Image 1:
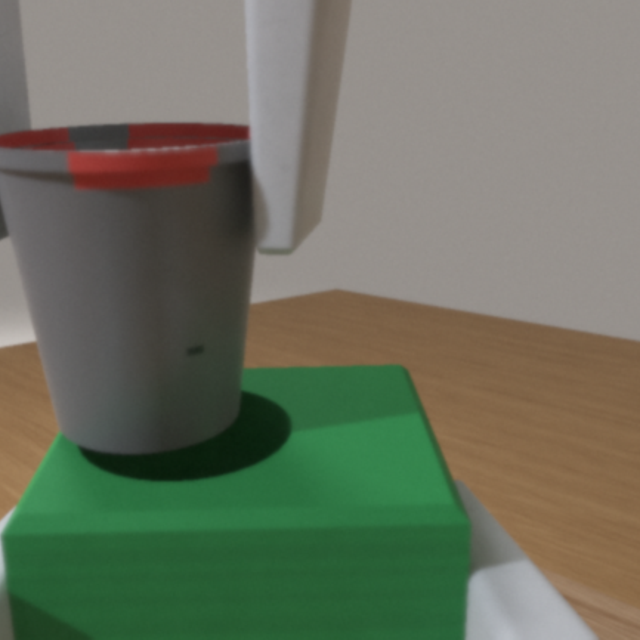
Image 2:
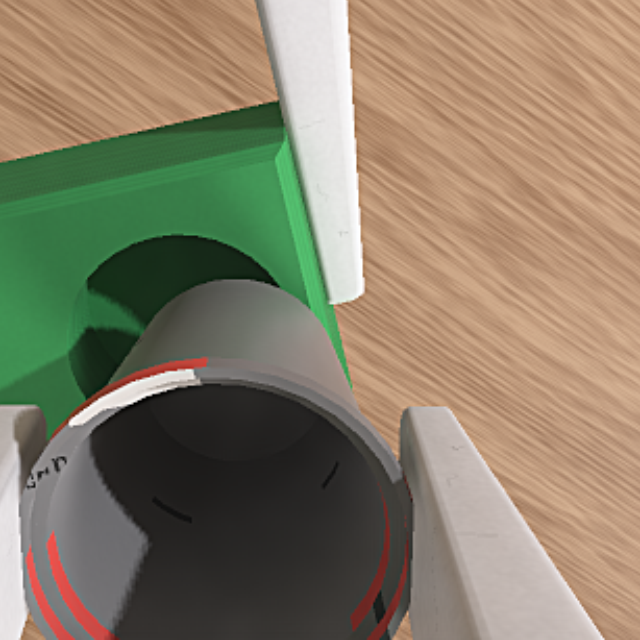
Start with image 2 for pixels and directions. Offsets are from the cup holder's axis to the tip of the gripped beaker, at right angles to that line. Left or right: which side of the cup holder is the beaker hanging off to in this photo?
right
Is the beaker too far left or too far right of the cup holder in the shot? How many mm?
Right, 7.0 mm
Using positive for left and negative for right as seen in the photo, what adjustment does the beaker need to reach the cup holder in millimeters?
+7.0 mm
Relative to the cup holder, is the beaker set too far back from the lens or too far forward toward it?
Too far back from the lens, 2.7 mm.
